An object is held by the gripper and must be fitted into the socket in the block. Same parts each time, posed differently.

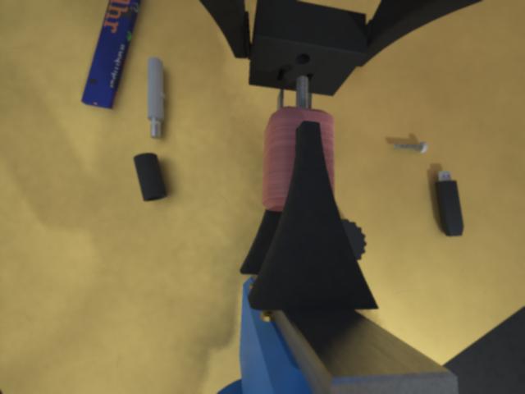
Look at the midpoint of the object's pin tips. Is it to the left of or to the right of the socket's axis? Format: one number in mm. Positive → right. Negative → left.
0

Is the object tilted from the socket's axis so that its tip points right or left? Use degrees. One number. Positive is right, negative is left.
0

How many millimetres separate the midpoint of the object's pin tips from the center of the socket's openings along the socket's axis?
9 mm

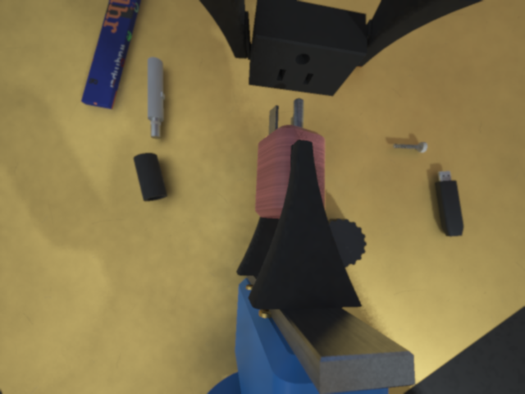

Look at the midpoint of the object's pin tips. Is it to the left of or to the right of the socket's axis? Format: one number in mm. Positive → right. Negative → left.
-3

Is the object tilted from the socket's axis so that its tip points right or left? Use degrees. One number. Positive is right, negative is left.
0

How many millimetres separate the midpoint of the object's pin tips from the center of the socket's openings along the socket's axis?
11 mm

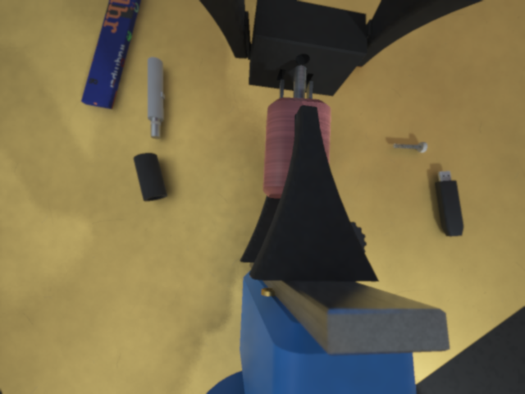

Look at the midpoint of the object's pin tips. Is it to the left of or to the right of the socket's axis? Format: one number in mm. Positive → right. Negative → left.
0

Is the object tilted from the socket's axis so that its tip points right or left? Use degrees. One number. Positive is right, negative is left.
1

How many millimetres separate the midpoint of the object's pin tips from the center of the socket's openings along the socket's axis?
3 mm
